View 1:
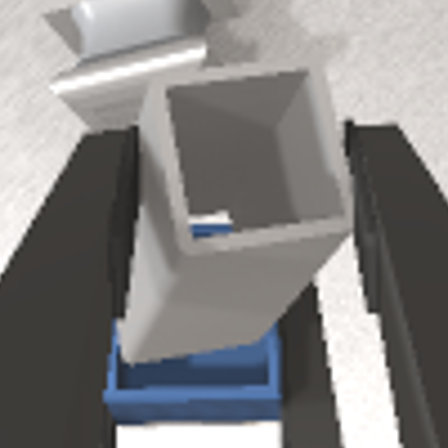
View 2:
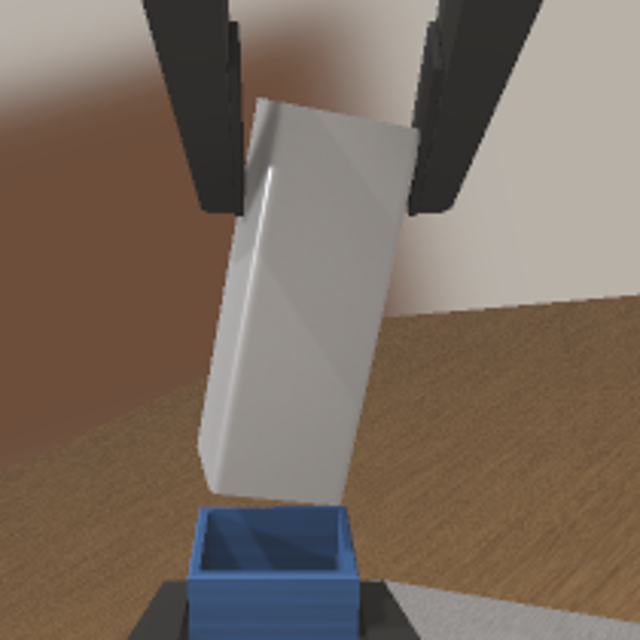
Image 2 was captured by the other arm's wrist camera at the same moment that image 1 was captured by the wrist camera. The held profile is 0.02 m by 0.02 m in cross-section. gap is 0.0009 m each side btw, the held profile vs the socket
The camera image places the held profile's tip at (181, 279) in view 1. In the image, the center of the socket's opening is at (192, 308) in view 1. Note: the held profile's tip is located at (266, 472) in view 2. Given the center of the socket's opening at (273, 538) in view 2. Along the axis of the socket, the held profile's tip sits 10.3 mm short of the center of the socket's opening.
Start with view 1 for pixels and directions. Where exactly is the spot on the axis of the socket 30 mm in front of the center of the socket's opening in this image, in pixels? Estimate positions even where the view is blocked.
(183, 254)
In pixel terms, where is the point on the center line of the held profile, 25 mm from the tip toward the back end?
(210, 229)
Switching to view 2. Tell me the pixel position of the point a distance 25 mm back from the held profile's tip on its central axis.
(296, 318)
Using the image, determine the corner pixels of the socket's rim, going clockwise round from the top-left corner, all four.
(208, 509), (338, 509), (348, 570), (199, 571)
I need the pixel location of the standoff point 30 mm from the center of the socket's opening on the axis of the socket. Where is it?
(272, 353)
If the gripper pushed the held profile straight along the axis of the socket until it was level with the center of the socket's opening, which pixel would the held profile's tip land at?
(266, 533)
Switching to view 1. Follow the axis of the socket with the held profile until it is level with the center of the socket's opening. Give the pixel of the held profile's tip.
(185, 297)
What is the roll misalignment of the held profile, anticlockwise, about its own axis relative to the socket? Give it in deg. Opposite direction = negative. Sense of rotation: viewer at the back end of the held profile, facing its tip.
10
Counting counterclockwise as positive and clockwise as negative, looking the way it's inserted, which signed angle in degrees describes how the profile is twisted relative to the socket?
10°
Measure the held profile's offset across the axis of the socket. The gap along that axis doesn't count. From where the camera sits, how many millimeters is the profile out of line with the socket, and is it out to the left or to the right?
1.1 mm, to the left
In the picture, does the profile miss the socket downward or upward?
It misses upward in the picture.
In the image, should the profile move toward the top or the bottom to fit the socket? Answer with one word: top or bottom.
bottom
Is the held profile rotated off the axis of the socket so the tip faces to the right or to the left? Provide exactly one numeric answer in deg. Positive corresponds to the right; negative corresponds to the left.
-11
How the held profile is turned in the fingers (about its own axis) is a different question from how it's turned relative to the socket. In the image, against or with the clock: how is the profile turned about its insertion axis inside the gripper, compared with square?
against the clock
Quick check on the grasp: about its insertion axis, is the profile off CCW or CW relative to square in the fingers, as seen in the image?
CCW
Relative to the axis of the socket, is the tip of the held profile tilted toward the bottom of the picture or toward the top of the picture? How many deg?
1 deg down
